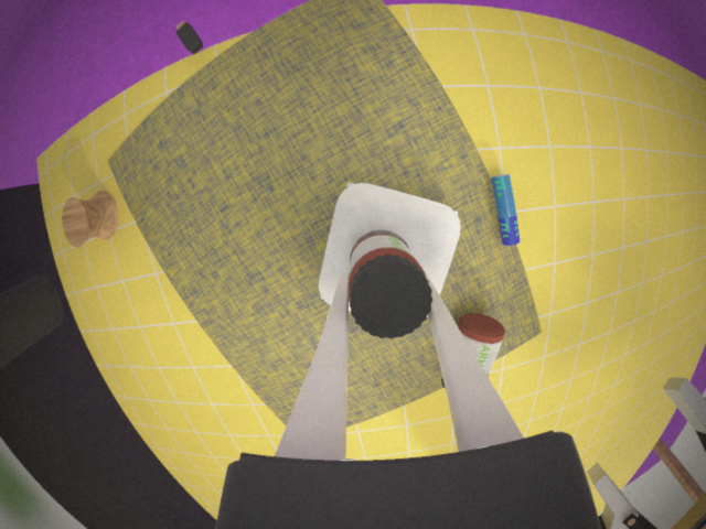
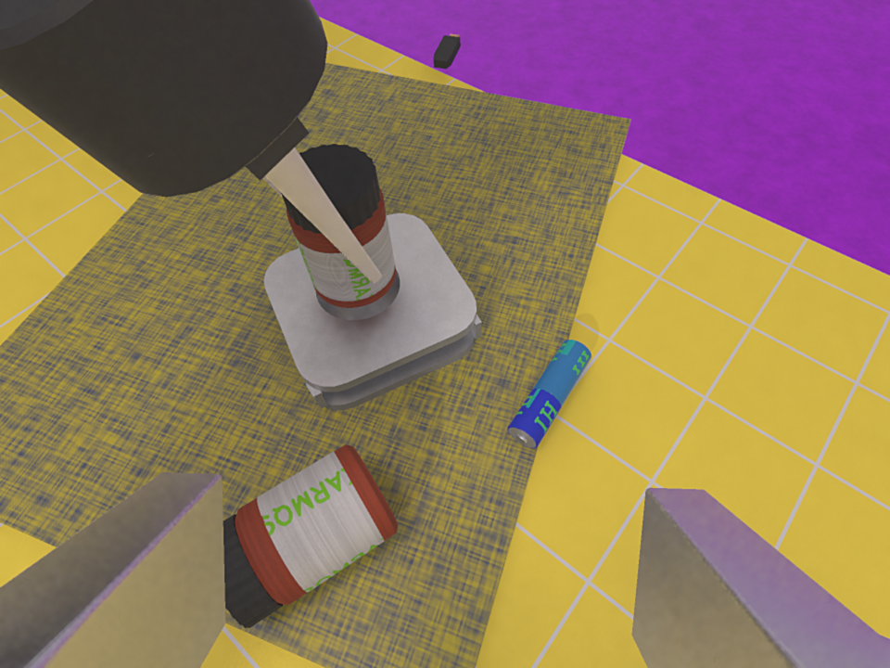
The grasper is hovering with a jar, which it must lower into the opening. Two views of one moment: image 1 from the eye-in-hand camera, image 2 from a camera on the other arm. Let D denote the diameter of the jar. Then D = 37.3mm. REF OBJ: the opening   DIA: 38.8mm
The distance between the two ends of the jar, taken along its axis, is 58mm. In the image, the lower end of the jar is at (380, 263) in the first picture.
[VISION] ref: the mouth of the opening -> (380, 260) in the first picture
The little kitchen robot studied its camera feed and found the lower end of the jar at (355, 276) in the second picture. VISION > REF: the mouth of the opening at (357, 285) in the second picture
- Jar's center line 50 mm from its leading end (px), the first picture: (389, 294)
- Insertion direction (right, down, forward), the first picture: [0.01, -0.29, 0.96]
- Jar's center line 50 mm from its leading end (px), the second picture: (332, 193)
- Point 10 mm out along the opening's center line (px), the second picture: (354, 271)
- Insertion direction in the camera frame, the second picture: [0.03, 0.55, 0.83]
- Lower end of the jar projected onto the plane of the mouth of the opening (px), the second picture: (357, 284)
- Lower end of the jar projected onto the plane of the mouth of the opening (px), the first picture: (380, 260)
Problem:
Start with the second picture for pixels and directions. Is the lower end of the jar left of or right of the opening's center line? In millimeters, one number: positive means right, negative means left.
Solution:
-0.2
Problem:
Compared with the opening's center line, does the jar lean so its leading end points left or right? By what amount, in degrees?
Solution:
0 degrees
